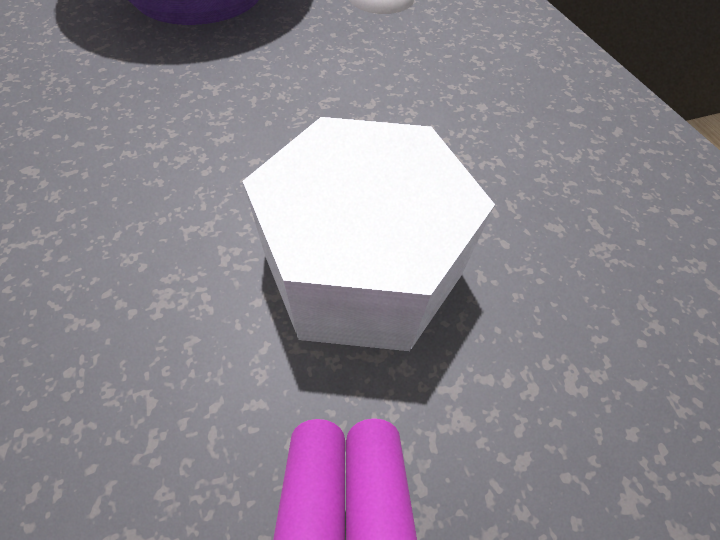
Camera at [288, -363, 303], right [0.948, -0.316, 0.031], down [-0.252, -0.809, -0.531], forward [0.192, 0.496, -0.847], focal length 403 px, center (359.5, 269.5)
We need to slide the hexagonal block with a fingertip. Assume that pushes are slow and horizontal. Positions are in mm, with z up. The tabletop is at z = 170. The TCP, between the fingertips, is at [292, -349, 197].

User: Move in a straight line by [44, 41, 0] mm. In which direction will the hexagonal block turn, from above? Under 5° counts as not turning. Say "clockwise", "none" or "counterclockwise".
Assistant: counterclockwise
